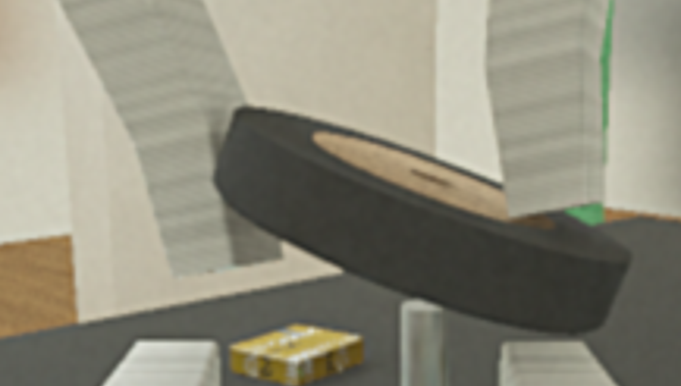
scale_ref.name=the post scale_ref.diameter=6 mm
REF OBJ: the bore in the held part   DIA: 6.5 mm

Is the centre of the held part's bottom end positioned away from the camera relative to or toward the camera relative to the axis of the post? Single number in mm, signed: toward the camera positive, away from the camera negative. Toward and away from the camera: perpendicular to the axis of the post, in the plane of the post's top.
7.6
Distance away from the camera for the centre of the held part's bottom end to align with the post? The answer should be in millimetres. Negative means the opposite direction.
7.6
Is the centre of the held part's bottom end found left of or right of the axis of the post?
left
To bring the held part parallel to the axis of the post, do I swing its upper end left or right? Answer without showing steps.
left
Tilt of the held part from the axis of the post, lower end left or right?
left
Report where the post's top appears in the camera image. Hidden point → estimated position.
(424, 305)
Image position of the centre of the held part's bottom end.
(408, 249)
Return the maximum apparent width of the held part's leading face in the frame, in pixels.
416 px
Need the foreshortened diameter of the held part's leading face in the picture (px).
78 px
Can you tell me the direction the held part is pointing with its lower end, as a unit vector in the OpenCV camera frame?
[-0.34, 0.91, 0.25]
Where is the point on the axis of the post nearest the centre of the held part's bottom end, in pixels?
(424, 238)
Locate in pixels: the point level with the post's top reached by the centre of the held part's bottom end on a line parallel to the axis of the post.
(408, 319)
